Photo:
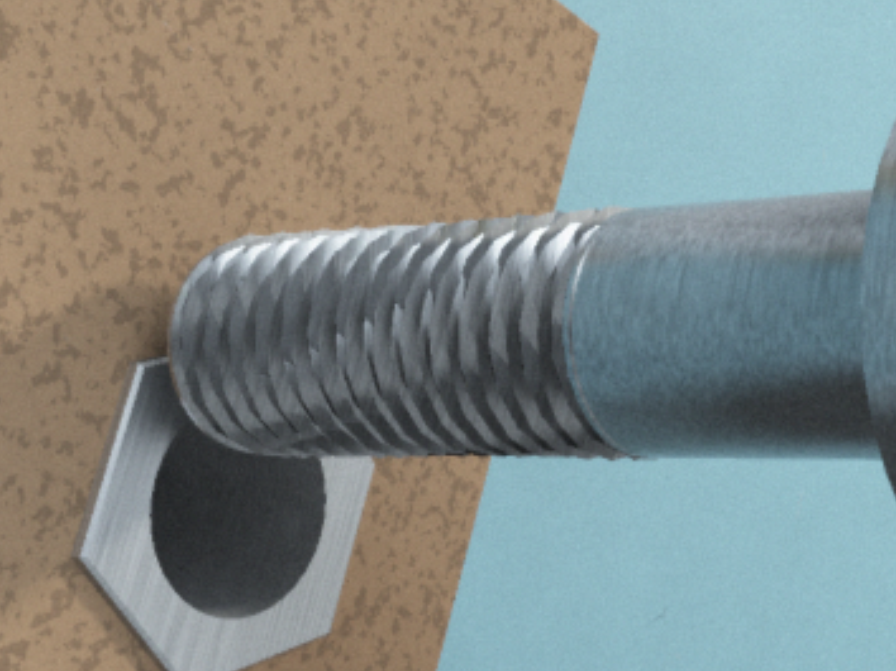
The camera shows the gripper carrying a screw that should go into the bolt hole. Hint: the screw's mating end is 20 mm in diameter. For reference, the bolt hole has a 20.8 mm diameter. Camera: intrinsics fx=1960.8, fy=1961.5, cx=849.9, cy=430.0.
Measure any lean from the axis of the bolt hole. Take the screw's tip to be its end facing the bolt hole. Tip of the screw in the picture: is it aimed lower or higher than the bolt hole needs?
lower

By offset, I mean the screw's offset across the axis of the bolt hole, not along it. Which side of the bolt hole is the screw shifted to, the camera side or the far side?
The camera side, 4.5 mm.

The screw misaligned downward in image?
No

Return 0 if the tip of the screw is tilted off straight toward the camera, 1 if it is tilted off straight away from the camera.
1
